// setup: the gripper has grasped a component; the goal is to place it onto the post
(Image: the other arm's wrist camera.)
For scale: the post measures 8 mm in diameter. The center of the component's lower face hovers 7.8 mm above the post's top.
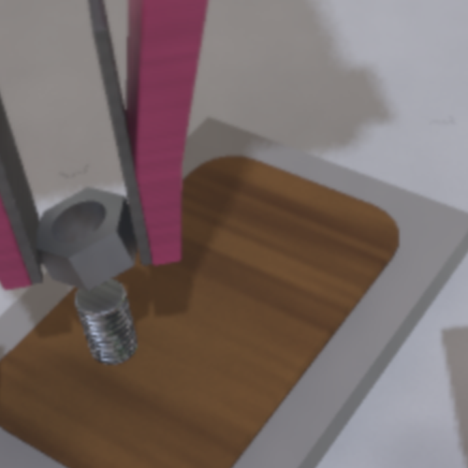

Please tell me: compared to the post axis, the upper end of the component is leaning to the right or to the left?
Left
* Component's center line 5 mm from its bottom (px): (83, 230)
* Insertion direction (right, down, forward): [0.07, 0.60, 0.80]
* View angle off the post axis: 44.0°
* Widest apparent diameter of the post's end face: 51 px
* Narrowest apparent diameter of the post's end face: 36 px
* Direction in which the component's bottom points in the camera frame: [0.30, 0.61, 0.74]

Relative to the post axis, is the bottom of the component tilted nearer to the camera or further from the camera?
Nearer
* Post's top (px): (100, 295)
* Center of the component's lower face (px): (98, 255)
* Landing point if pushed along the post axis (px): (107, 292)
